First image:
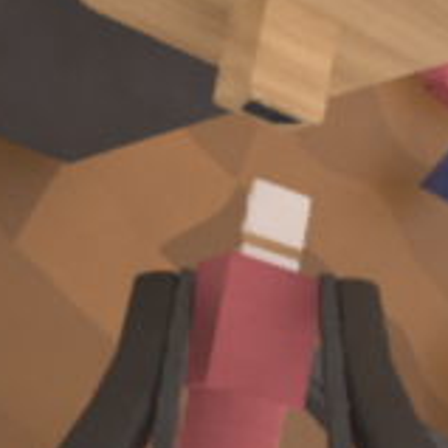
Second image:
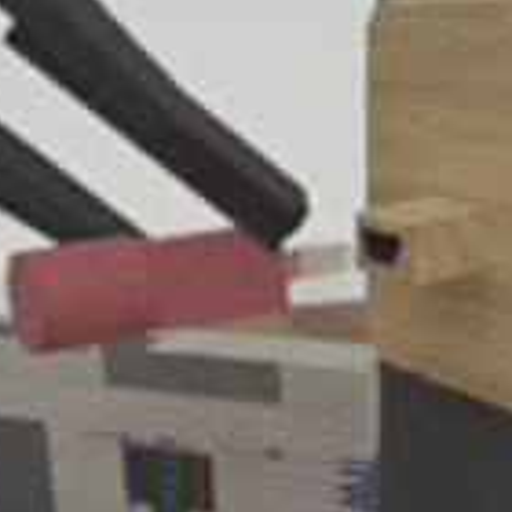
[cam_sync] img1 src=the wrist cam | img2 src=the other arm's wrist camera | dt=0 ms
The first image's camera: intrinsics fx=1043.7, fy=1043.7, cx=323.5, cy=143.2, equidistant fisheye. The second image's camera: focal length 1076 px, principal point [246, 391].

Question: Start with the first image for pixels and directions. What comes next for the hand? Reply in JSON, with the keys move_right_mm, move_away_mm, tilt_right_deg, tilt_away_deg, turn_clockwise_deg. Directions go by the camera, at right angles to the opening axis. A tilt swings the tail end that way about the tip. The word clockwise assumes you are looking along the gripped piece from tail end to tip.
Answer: {"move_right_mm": -2.8, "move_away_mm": -0.7, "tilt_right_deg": 2, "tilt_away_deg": 2, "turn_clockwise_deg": 10}
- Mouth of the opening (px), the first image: [267, 114]
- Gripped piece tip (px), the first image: [277, 191]
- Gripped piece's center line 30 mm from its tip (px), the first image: [229, 432]
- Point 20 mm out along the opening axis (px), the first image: [240, 268]
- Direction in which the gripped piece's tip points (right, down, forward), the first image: [0.17, -0.91, 0.37]
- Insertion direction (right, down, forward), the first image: [0.15, -0.93, 0.33]
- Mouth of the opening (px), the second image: [380, 247]
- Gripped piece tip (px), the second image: [332, 255]
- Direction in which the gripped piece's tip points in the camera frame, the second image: [0.87, -0.19, 0.46]
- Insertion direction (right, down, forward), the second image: [0.84, -0.22, 0.49]
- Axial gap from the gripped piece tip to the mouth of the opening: 10 mm
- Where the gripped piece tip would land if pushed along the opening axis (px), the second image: [394, 243]
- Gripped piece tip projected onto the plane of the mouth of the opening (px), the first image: [289, 119]
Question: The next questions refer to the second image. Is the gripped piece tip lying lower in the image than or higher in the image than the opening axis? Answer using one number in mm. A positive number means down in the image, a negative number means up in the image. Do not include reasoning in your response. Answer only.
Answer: 0
